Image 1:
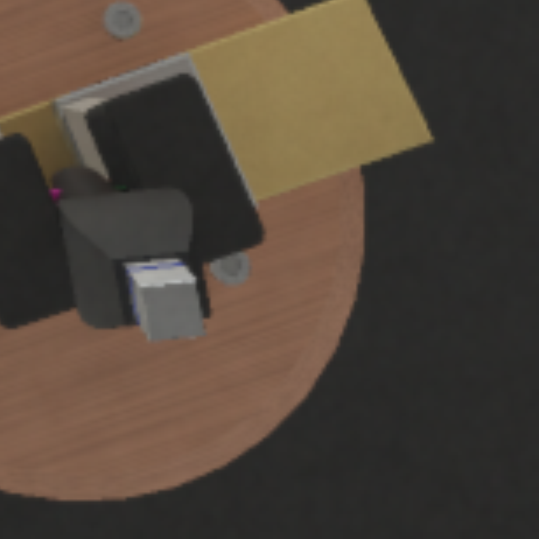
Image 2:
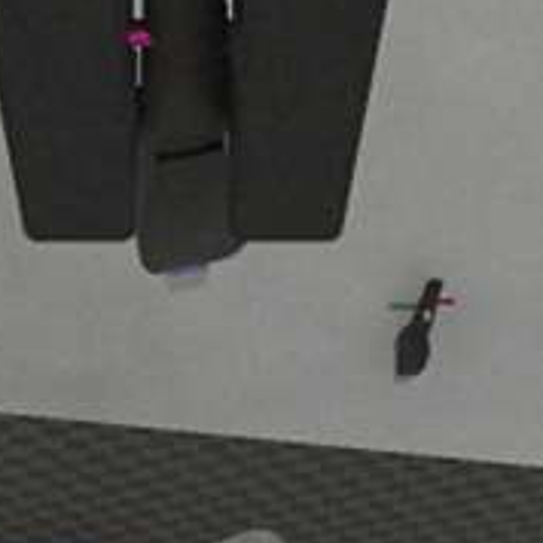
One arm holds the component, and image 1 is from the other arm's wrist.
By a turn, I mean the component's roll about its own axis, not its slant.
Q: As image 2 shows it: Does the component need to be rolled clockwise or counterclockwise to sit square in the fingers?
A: clockwise
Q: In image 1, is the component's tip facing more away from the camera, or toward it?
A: toward
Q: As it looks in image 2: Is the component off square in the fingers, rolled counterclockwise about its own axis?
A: yes
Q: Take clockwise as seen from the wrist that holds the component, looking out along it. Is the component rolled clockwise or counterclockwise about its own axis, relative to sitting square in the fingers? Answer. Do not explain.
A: counterclockwise
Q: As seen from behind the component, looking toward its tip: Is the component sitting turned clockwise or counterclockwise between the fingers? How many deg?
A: counterclockwise, 12°
